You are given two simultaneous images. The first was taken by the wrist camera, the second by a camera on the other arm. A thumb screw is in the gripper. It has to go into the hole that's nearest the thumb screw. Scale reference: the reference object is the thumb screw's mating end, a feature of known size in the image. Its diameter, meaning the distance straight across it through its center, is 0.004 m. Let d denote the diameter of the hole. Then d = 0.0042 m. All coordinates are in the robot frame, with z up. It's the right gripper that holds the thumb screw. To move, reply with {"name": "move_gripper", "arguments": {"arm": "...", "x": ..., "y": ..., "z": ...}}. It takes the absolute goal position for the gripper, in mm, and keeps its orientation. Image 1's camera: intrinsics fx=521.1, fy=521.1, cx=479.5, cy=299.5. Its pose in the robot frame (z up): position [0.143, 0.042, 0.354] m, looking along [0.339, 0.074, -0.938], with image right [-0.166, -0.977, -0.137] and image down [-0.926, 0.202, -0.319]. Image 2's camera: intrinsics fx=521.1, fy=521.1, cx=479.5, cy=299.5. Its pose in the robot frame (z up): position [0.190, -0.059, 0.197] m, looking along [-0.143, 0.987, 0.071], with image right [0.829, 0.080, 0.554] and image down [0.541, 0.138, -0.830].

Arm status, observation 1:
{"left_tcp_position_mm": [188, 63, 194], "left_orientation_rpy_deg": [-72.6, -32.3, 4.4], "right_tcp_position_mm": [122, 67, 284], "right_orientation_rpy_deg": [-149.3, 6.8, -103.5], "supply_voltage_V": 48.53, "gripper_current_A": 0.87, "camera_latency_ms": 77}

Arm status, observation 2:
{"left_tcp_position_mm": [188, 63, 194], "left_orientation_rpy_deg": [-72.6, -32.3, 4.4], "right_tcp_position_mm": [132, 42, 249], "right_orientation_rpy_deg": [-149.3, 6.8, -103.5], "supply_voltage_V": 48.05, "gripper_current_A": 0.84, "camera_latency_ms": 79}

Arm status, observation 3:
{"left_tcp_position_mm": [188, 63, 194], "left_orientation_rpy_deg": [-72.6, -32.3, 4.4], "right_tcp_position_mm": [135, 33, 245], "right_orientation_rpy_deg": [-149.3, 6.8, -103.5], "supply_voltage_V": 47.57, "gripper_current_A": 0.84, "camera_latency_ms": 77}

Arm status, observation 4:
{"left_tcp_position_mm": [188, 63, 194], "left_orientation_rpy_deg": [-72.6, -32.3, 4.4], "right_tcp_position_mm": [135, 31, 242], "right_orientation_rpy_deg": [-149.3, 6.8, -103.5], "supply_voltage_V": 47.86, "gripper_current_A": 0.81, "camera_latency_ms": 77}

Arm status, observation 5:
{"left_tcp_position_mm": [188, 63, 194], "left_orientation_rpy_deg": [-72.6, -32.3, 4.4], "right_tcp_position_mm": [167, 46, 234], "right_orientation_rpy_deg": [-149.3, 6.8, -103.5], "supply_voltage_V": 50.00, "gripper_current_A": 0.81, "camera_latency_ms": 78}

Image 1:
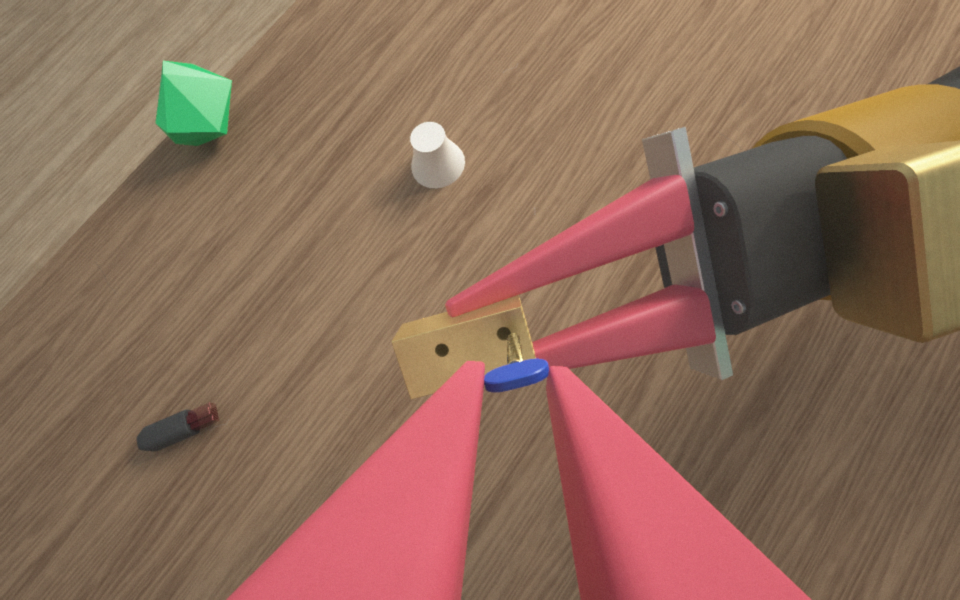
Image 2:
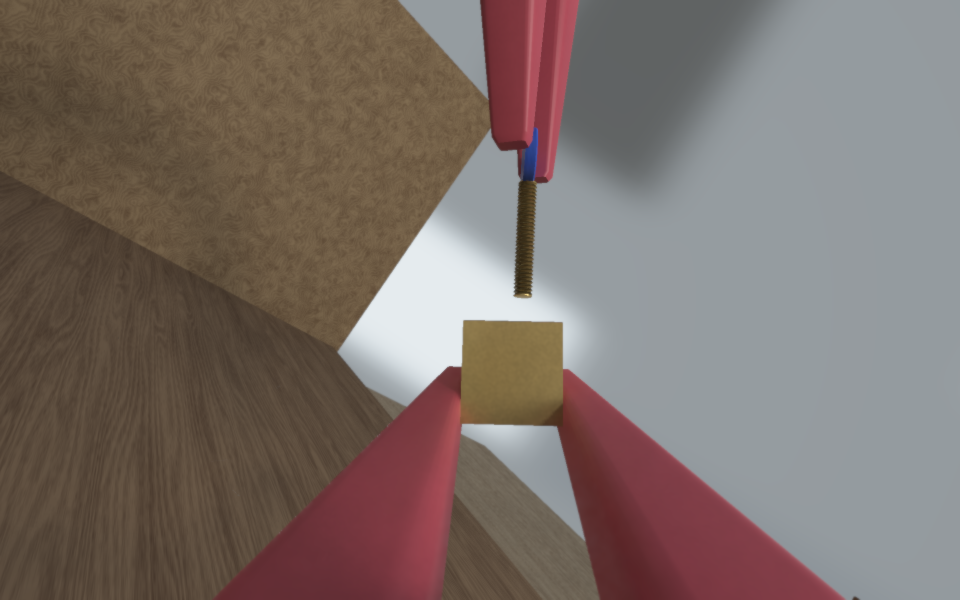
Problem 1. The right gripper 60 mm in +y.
{"name": "move_gripper", "arguments": {"arm": "right", "x": 167, "y": 106, "z": 234}}
